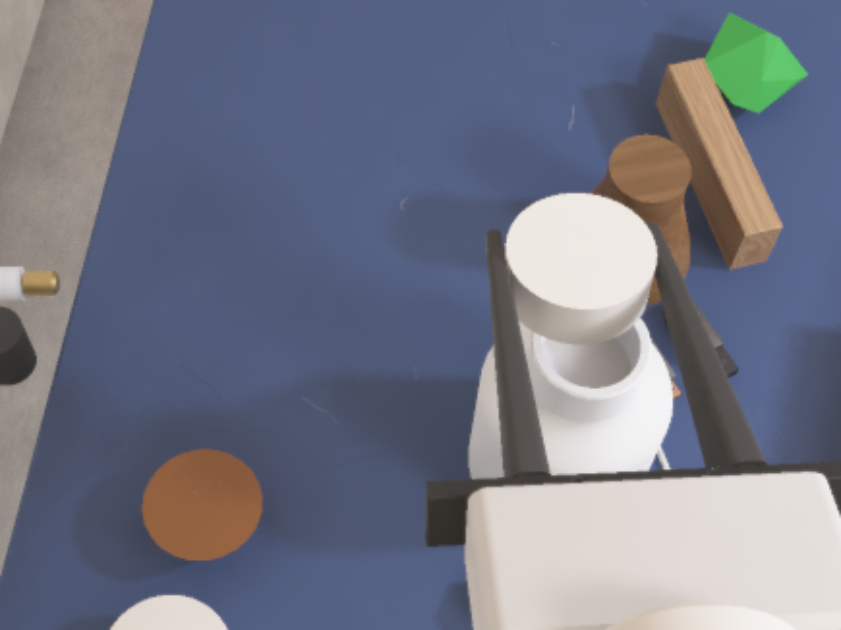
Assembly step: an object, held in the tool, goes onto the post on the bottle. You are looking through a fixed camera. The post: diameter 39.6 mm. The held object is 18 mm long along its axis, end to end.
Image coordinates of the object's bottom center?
(575, 286)

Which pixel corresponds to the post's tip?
(591, 343)

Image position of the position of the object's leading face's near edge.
(557, 342)

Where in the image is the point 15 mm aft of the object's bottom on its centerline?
(580, 255)

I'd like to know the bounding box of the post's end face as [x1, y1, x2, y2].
[533, 293, 649, 395]

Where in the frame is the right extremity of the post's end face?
(648, 359)

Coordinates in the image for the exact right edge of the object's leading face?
(646, 303)

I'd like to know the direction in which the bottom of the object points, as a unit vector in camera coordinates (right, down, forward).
[0.00, 0.56, 0.83]

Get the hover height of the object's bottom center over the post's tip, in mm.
22.9 mm

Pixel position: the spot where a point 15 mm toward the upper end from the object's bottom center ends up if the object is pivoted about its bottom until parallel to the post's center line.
(581, 261)

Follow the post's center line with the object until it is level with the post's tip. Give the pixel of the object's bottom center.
(565, 322)

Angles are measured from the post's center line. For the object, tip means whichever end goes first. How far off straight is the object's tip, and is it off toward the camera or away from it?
7°, toward the camera

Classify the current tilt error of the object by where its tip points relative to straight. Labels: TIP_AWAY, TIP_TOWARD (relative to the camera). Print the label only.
TIP_TOWARD

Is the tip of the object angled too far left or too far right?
Too far right

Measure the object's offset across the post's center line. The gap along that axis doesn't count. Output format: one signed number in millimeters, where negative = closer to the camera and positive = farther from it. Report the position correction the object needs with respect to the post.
-5.2
